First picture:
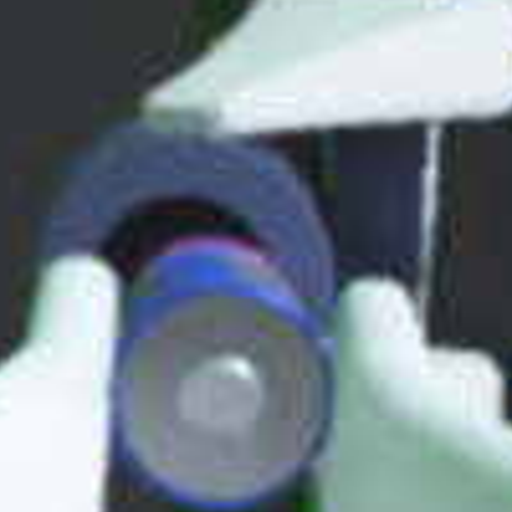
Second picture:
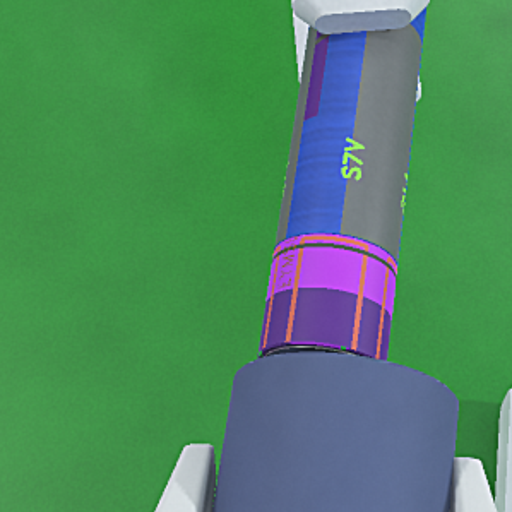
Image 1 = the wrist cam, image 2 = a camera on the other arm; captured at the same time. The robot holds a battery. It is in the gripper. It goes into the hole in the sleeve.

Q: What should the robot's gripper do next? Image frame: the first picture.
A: Move the battery 2.0 mm left and 3.2 mm up in the image. Then slide it straight in.
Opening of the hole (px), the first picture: (182,284)
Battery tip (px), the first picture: (207,323)
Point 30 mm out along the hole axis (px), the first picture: (185,316)
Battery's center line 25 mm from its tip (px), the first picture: (213,355)
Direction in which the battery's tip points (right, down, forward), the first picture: [-0.04, -0.11, 0.99]
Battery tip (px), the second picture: (321,369)
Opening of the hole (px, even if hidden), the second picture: (346,392)
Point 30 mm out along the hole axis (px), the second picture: (375,159)
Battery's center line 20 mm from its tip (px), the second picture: (342,209)
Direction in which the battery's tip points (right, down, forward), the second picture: [-0.11, 0.94, -0.33]
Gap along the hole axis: 1.6 mm
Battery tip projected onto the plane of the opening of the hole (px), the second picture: (319,382)
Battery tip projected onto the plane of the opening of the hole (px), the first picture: (206,321)
